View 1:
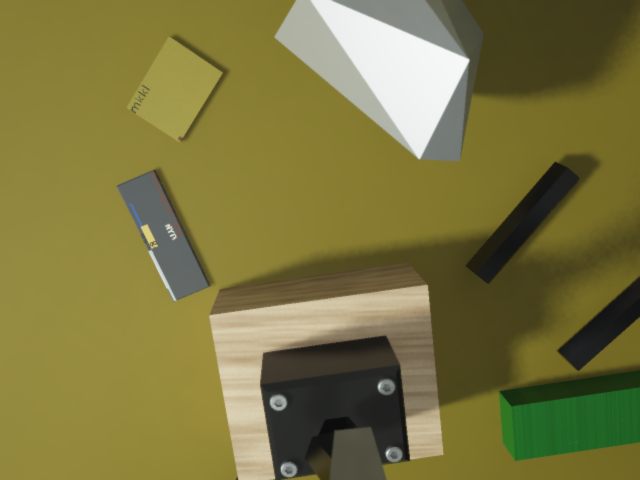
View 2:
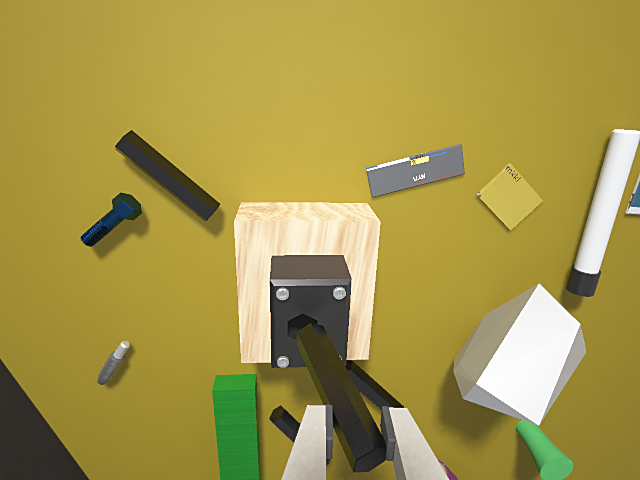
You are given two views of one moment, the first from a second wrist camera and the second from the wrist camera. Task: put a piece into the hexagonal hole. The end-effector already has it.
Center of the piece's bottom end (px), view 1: [325, 453]
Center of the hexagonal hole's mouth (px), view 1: [339, 436]
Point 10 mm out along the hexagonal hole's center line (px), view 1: [342, 453]
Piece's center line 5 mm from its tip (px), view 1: [329, 457]
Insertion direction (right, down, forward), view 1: [-0.04, -0.20, 0.98]
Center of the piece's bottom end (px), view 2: [309, 334]
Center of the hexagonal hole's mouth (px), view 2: [302, 328]
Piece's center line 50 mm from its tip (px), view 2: [364, 446]
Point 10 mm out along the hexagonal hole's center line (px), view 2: [303, 341]
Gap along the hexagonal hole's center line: 12 mm
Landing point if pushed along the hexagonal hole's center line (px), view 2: [307, 318]
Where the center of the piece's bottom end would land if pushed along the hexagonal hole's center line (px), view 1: [322, 432]
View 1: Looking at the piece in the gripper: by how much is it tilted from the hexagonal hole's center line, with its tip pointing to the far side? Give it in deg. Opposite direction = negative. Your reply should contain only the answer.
17
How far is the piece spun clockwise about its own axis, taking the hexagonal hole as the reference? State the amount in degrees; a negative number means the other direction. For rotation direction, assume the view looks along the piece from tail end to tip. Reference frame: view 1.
0
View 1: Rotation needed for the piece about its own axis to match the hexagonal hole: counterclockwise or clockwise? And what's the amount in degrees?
0°
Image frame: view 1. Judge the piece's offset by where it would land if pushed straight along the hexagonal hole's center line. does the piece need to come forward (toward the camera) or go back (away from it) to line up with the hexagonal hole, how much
back, 2 mm
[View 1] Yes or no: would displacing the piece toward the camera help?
No
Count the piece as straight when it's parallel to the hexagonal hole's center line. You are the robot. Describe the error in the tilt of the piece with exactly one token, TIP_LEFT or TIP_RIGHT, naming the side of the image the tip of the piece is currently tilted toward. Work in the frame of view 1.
TIP_LEFT
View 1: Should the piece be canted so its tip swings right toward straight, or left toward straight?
Right
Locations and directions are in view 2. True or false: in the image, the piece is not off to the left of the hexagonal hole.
True
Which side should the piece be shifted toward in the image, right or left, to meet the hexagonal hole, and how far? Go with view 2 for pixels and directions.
Left, 3 mm
